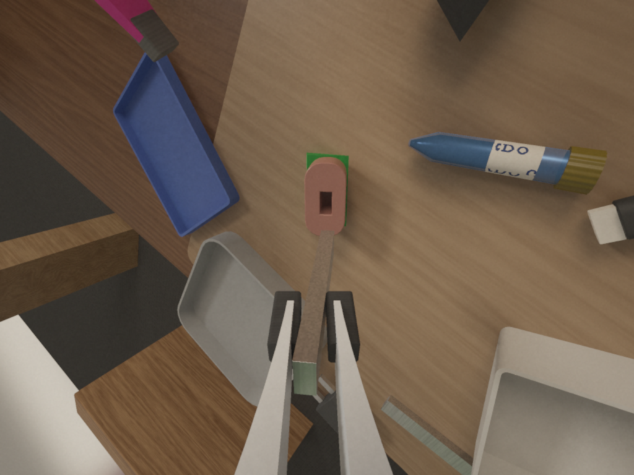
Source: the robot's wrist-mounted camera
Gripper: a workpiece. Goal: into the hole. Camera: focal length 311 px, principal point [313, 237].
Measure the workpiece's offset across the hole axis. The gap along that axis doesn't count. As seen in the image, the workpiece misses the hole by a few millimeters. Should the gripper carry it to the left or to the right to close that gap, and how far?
To the left, 5.1 mm
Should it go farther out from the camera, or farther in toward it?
Farther in toward the camera, 9.9 mm.
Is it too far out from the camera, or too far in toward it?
Too far out from the camera, 9.9 mm.
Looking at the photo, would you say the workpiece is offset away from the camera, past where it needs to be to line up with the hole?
Yes
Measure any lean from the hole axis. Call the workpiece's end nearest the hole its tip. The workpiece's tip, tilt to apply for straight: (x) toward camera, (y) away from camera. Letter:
y
